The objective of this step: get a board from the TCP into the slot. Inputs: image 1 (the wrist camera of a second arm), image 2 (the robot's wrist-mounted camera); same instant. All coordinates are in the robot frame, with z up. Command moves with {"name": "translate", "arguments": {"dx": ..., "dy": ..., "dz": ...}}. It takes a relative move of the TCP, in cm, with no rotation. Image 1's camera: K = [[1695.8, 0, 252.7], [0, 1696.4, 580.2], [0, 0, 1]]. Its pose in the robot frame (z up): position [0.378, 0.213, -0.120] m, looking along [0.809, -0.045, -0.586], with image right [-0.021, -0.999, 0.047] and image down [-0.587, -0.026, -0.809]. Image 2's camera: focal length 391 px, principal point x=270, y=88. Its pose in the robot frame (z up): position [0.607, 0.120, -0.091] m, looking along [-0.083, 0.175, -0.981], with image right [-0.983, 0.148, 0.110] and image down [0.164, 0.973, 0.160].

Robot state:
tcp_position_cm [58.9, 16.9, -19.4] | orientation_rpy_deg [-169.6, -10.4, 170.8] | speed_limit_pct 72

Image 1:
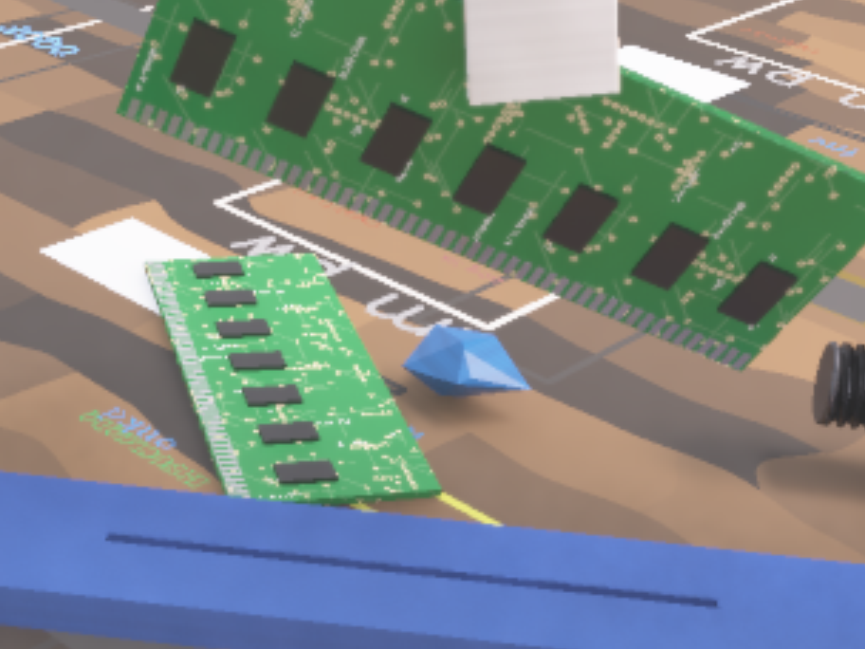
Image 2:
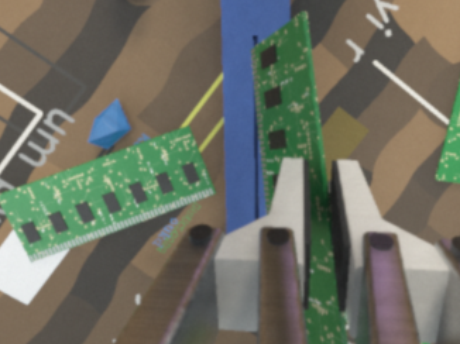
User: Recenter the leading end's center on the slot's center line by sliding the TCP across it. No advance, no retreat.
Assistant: {"name": "translate", "arguments": {"dx": -0.1, "dy": -0.1, "dz": 0.0}}
